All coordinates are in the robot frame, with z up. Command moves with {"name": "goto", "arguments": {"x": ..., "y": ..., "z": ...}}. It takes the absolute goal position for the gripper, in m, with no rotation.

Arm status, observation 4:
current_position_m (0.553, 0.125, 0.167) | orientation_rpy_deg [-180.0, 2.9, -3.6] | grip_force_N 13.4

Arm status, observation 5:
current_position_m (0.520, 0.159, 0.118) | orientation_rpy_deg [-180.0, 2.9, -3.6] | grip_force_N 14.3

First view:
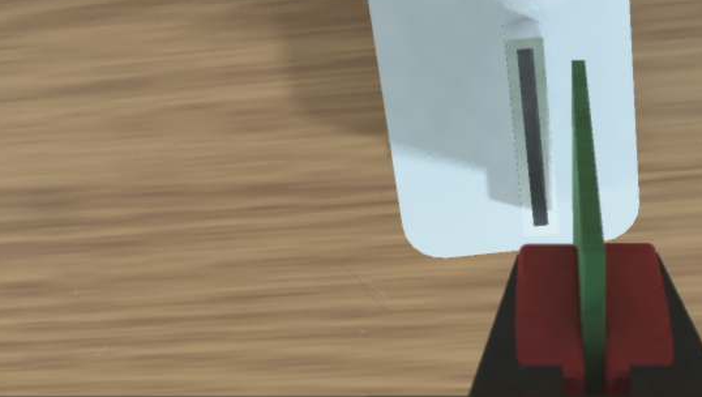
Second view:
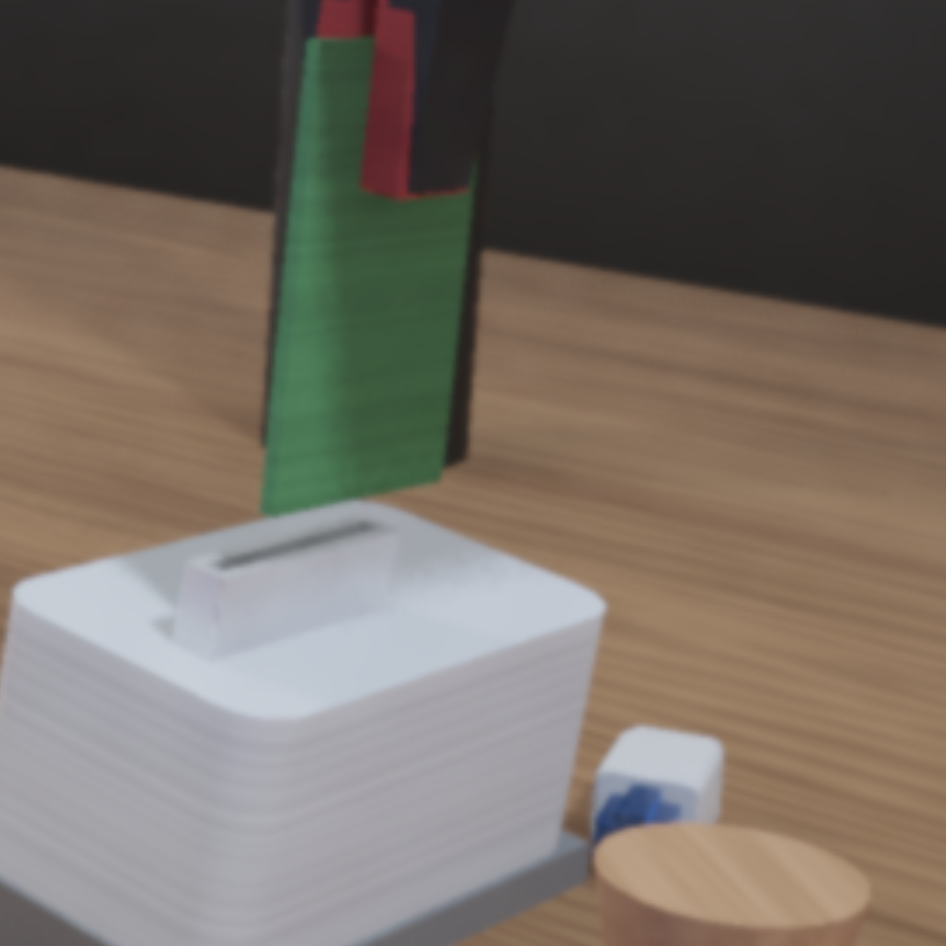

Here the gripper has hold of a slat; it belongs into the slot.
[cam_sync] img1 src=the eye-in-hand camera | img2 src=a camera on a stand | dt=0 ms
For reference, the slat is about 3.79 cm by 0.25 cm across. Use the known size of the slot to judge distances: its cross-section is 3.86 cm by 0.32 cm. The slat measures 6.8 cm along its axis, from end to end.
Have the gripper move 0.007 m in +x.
{"name": "goto", "arguments": {"x": 0.527, "y": 0.159, "z": 0.118}}
